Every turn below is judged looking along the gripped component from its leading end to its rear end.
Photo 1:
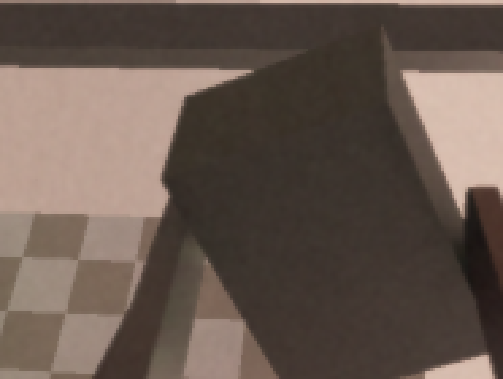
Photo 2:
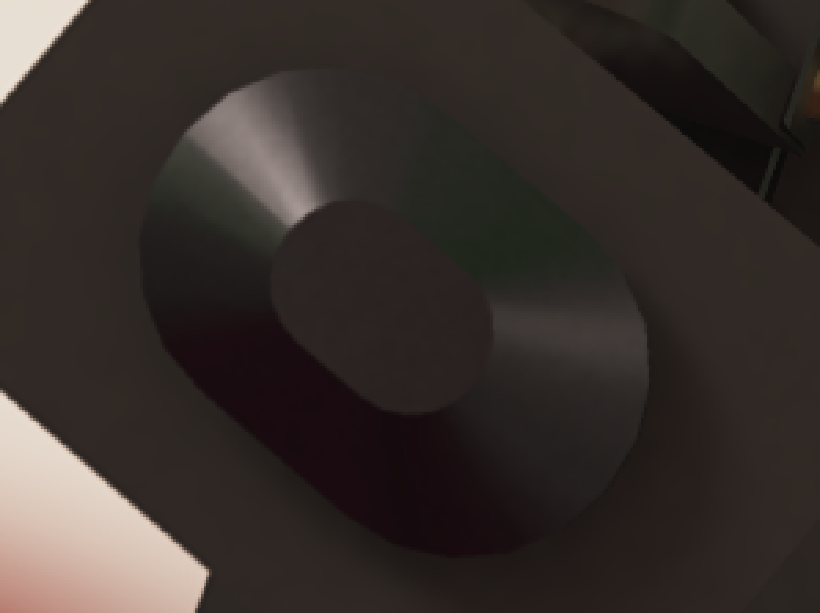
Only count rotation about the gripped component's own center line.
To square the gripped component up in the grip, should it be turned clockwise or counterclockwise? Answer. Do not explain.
counterclockwise
